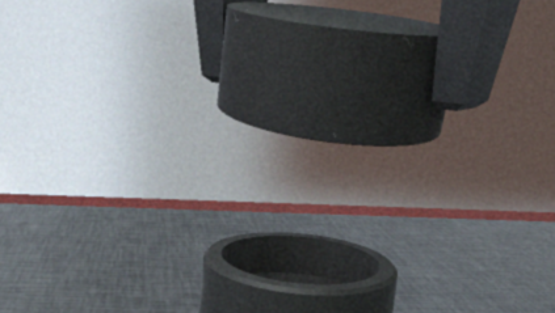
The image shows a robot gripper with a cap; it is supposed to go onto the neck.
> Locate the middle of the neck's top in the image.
(299, 257)

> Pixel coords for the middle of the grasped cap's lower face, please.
(326, 116)

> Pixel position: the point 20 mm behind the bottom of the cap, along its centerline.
(340, 27)

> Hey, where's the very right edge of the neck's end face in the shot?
(393, 266)

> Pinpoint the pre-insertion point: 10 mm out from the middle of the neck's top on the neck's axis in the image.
(303, 216)

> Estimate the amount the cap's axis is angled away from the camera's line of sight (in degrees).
78°

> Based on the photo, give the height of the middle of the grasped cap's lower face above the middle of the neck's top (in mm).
32.6 mm

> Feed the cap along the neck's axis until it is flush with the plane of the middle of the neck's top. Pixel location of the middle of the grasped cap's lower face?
(313, 252)

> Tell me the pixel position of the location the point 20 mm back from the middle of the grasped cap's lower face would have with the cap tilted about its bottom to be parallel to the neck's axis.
(335, 26)

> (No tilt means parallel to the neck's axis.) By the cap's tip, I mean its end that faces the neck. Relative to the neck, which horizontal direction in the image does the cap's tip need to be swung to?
Right

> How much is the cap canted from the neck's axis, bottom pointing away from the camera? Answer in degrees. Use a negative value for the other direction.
+5

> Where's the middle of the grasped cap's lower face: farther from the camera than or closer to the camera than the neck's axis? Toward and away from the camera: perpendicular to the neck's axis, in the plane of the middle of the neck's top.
Farther
